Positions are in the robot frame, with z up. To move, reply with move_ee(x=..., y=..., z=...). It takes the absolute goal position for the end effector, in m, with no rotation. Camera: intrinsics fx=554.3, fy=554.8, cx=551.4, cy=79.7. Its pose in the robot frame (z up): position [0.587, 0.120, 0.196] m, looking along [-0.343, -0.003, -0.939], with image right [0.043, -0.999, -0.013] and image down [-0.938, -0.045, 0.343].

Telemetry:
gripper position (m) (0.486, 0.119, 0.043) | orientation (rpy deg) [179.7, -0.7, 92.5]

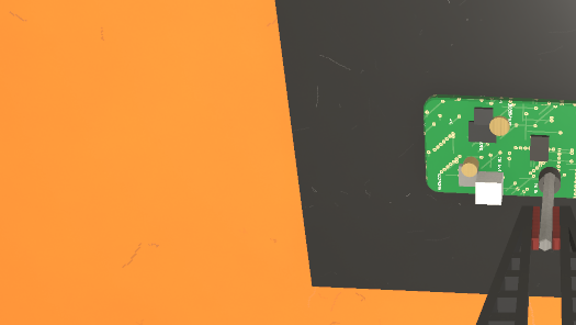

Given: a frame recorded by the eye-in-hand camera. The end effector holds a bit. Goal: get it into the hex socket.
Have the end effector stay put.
move_ee(x=0.486, y=0.119, z=0.043)

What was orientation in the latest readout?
[179.7, -0.7, 92.5]

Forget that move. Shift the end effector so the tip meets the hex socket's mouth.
move_ee(x=0.482, y=0.119, z=0.041)
